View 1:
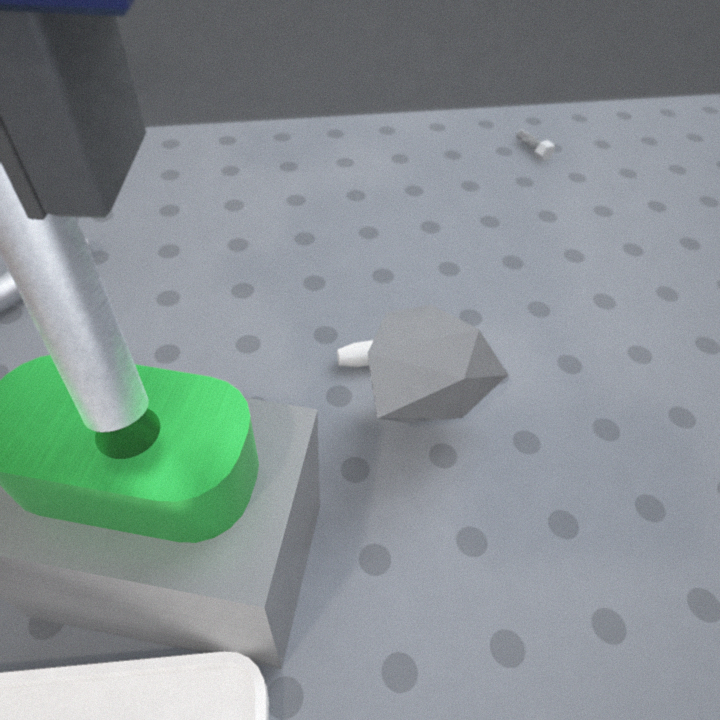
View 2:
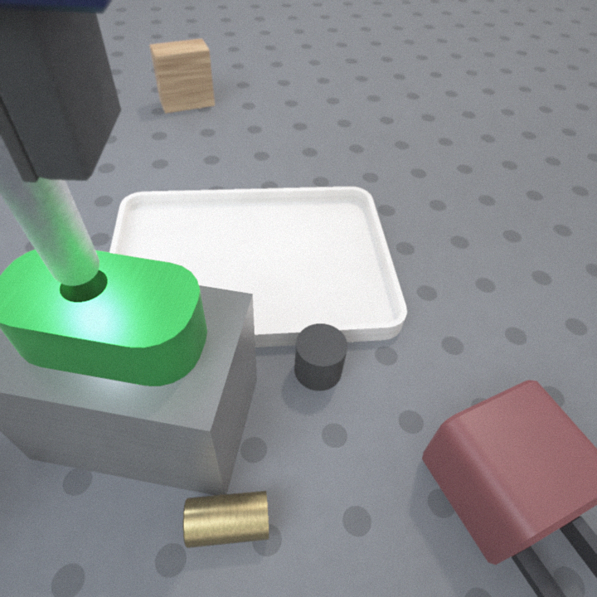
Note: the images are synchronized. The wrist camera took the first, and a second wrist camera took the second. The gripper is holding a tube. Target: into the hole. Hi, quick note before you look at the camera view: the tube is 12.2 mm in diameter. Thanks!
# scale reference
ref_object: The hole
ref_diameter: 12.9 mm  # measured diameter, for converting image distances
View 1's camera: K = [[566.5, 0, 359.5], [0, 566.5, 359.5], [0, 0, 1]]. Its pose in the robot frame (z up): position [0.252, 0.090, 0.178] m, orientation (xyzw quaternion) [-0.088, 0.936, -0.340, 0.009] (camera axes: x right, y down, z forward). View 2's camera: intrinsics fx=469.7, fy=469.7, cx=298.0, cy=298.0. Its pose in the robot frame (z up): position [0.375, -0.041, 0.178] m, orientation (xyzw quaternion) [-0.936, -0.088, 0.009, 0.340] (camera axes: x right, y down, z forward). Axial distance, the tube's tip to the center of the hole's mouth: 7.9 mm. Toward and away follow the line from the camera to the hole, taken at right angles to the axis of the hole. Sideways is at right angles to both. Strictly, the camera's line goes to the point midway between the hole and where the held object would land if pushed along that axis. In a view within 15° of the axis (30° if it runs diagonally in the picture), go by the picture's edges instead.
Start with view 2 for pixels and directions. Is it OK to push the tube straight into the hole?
No. Tilt the tube's top 15 degrees farther from the camera, pivoting on its leading end. Then guide it straight in.
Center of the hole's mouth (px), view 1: (128, 431)
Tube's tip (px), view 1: (116, 409)
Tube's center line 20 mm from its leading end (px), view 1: (78, 323)
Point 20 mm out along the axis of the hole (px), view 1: (97, 370)
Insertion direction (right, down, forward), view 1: [-0.04, 0.64, 0.77]
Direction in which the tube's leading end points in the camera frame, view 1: [0.07, 0.80, 0.60]
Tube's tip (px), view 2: (75, 265)
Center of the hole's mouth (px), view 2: (83, 284)
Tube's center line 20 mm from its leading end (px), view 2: (51, 221)
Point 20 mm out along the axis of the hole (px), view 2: (58, 231)
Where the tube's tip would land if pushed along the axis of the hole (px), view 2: (84, 284)
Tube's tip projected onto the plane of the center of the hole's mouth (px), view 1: (127, 431)
